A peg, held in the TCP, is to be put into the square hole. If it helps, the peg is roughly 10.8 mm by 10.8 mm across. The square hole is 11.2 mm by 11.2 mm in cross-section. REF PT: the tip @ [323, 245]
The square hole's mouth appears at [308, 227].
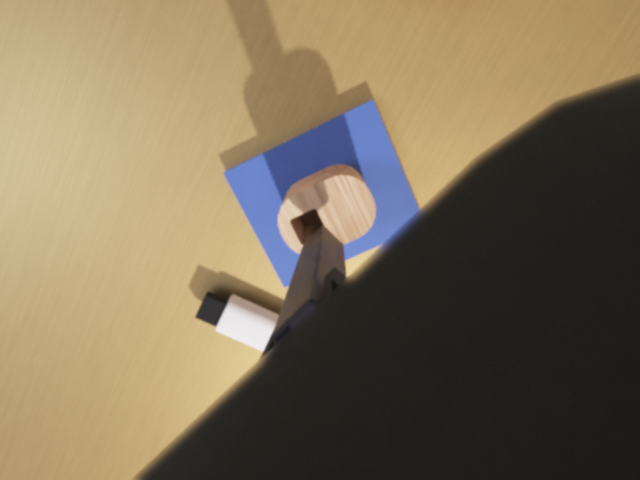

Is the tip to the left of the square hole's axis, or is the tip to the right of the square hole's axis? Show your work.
Tip at [323, 245], square hole at [308, 227]
Gap along the axis ≈ 11.3 mm
Pushed straight in, it lands at [323, 236]
Its miss has a component of 15.0 px to the right
Scale that way ≈ 2.64 px/mm
Offset = 15.0 / 2.64 = 5.7 mm
Final answer: right
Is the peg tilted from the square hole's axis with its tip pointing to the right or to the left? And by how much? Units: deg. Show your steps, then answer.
Tip at [323, 245]
50 mm back along its center line: [318, 286]
If it were straight, that would be at [323, 304]
The difference has a component of 6.6 px to the left
At about 4.04 px/mm, that's 6.6 / 4.04 = 1.6 mm
Its back end leans asin(1.6 / 50) = 2° that way, so its tip points to the right
Final answer: 2 deg right
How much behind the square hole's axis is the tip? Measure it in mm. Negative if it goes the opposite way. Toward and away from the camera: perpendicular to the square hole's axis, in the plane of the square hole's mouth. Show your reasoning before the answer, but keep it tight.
Tip at [323, 245], square hole at [308, 227]
Gap along the axis ≈ 11.3 mm
Pushed straight in, it lands at [323, 236]
Its miss has a component of 8.8 px away from the viewer
Scale that way ≈ 2.55 px/mm
Offset = 8.8 / 2.55 = 3.5 mm
Final answer: 3.5
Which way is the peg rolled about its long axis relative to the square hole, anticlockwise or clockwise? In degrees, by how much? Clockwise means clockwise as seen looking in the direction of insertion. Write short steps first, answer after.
Across its tip, its midline runs from [313, 236] to [332, 254]
Matched to the square hole, that would run from [317, 233] to [328, 257]
So it's rolled about 20° anticlockwise
Final answer: 20 deg anticlockwise
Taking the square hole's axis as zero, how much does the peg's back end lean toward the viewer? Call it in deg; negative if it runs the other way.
5
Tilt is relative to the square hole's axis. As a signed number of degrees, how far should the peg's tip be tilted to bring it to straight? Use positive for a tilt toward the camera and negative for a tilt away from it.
+5°
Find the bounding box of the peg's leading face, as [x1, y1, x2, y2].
[304, 226, 342, 263]
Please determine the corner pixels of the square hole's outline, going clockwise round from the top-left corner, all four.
[288, 220], [315, 207], [328, 234], [301, 246]
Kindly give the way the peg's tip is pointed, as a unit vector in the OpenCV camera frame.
[0.04, -0.20, 0.98]
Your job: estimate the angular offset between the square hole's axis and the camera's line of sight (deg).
15
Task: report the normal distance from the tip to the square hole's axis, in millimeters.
6.6
